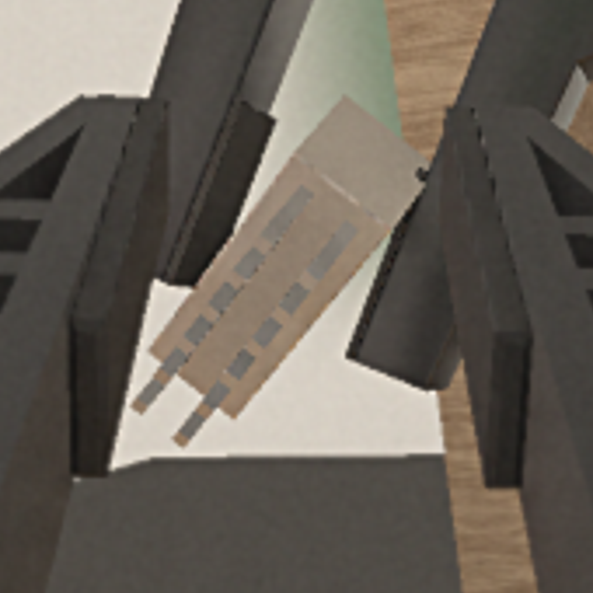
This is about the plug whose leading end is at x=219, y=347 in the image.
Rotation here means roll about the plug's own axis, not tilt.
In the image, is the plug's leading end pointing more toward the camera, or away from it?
Toward

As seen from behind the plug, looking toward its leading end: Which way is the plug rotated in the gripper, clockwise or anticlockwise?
Anticlockwise

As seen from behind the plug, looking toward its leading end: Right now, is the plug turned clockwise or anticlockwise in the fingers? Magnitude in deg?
Anticlockwise, 21°

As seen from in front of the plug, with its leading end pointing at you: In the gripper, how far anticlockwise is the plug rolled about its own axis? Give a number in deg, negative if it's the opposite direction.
-21
